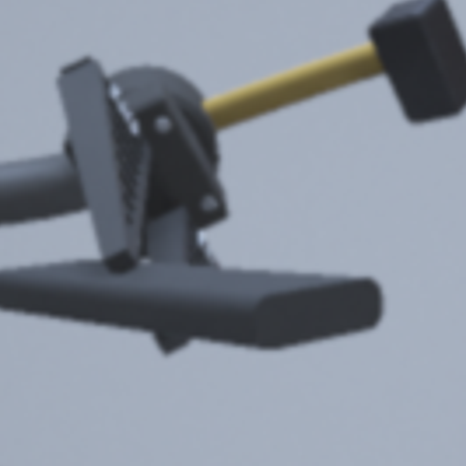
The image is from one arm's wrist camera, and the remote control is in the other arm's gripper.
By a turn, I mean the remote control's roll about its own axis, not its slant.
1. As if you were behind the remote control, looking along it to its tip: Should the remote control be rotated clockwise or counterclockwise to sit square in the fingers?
Clockwise
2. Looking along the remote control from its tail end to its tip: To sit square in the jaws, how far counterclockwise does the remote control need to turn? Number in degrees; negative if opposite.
-29
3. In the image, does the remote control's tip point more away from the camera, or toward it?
Toward
